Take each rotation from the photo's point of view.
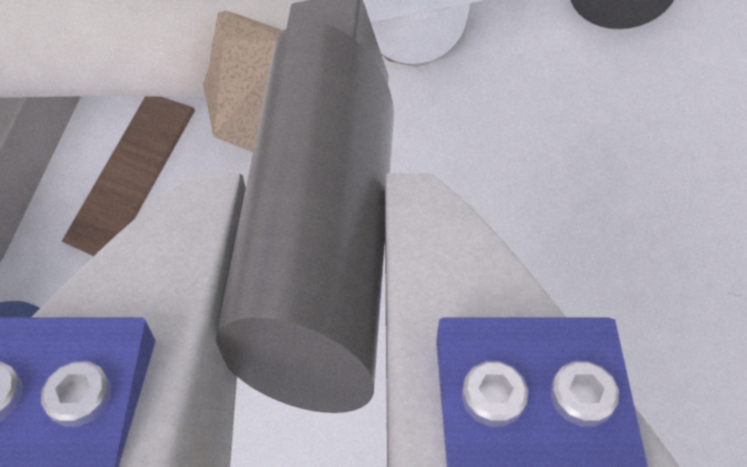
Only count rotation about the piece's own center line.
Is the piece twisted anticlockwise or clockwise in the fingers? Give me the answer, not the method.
Anticlockwise
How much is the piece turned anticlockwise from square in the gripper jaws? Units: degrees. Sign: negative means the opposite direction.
+15
